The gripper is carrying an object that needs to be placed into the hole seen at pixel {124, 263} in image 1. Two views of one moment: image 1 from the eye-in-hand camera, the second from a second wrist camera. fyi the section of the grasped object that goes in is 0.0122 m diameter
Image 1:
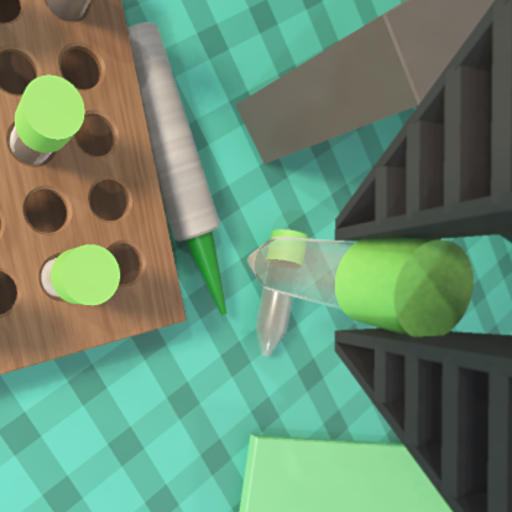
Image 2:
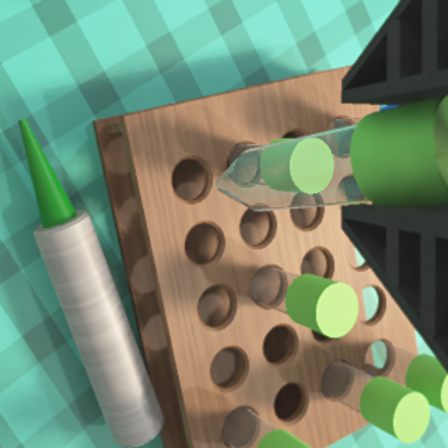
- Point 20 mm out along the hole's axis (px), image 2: (231, 182)
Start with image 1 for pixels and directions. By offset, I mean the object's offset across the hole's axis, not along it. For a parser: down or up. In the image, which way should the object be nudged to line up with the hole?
up
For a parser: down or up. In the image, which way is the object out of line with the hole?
down
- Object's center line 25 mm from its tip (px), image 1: (320, 271)
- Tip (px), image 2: (221, 185)
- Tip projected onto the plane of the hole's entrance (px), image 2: (138, 178)
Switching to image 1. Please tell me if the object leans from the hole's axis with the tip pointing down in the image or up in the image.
Up
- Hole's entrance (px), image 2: (191, 179)
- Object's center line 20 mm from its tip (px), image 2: (292, 174)
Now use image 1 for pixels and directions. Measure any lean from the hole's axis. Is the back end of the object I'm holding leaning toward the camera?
Yes.
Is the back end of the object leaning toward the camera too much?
Yes
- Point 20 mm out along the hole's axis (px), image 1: (150, 259)
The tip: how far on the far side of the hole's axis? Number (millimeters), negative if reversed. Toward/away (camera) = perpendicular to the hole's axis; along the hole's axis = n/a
17.2
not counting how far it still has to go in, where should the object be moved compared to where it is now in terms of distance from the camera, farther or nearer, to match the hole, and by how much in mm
nearer, 17.2 mm
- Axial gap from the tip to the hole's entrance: 41.7 mm
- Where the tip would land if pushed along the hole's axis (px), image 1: (174, 266)
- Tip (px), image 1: (252, 259)
